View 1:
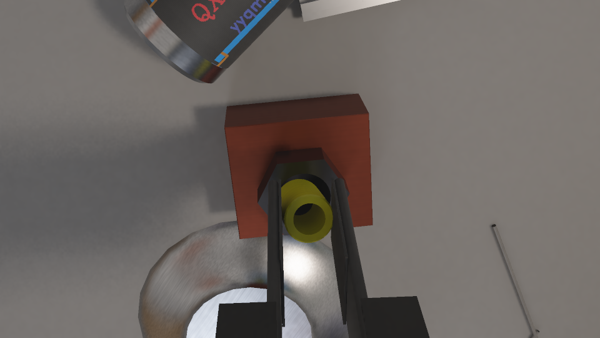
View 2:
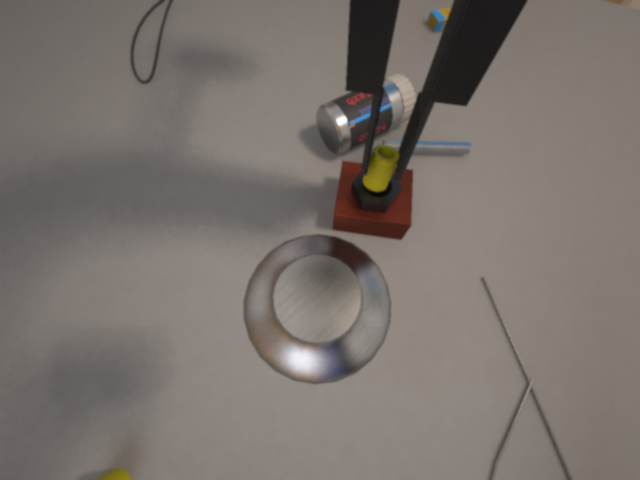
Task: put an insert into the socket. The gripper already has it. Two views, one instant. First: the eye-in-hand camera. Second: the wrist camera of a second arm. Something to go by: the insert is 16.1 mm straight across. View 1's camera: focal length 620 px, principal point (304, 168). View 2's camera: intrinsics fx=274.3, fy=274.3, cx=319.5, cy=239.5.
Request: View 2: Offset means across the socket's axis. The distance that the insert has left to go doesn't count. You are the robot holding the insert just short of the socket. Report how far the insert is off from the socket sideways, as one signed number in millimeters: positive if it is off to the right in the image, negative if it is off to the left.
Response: -1.9 mm

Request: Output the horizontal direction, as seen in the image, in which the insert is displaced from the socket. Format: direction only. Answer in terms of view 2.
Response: left

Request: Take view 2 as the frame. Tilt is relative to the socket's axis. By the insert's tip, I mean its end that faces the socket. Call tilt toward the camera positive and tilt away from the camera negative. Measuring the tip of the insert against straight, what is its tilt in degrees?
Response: +13°

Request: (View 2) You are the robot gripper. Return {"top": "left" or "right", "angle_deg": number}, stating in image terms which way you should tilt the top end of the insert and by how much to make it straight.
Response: {"top": "left", "angle_deg": 3}

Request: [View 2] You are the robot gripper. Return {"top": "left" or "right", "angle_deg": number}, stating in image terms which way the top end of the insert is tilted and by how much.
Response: {"top": "right", "angle_deg": 3}

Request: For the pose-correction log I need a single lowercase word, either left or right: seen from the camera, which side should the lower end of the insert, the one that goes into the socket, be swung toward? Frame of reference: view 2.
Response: right
